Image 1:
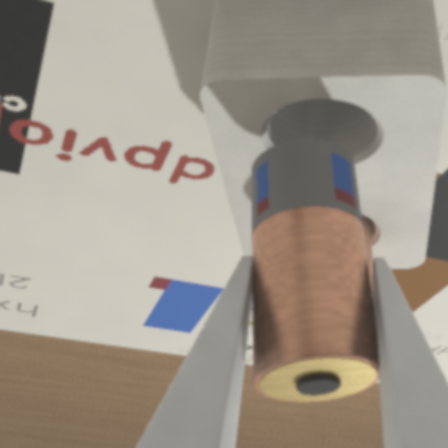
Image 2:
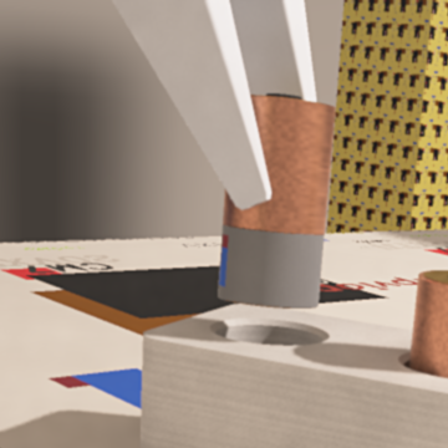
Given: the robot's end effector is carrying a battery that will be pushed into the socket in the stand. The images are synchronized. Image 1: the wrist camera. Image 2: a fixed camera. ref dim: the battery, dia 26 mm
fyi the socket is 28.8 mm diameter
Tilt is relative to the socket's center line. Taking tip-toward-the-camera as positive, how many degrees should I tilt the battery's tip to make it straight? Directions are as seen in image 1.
2 degrees

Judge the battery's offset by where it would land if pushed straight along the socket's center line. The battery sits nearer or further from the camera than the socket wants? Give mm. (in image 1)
Further, 1.6 mm.

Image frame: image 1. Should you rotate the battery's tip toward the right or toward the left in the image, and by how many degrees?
Toward the right, 5°

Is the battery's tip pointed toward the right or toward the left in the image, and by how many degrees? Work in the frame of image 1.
Toward the left, 5°
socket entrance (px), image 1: (322, 136)
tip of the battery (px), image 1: (303, 168)
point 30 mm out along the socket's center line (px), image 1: (321, 246)
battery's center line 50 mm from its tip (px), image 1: (318, 381)
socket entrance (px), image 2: (269, 331)
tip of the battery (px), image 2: (268, 302)
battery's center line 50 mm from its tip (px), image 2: (283, 100)
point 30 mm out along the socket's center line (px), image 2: (276, 216)
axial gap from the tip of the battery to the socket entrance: 0.0086 m
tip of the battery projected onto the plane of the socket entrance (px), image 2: (266, 335)
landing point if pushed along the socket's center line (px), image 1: (304, 139)
